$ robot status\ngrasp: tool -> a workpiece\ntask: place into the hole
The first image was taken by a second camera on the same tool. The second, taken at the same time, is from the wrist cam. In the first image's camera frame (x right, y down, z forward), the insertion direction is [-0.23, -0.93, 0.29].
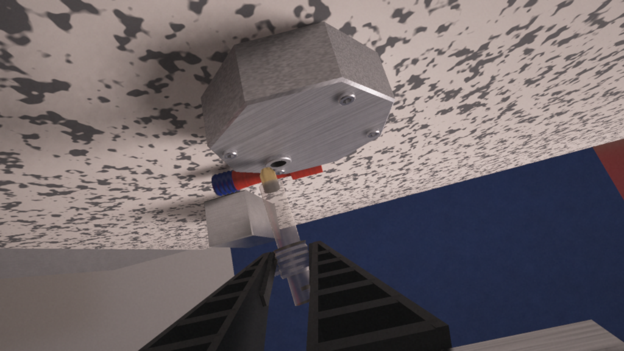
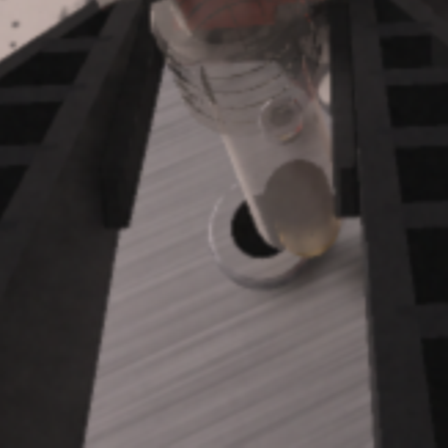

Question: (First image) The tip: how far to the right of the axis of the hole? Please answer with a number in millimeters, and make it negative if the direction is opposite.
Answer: -6.0

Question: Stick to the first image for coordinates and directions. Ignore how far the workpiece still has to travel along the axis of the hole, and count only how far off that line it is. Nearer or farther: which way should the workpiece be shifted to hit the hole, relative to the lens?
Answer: Farther

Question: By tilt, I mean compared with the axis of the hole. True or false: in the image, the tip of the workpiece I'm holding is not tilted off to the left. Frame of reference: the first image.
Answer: False
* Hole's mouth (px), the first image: (278, 164)
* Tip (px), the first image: (266, 169)
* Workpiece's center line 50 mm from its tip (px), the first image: (300, 281)
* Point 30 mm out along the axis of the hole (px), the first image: (292, 228)
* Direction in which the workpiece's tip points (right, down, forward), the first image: [-0.32, -0.90, 0.29]
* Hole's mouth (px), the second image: (263, 225)
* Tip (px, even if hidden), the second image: (312, 234)
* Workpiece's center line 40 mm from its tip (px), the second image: (241, 38)
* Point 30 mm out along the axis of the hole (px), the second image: (235, 86)
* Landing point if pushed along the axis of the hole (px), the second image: (313, 241)
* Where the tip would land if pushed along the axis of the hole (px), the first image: (265, 165)
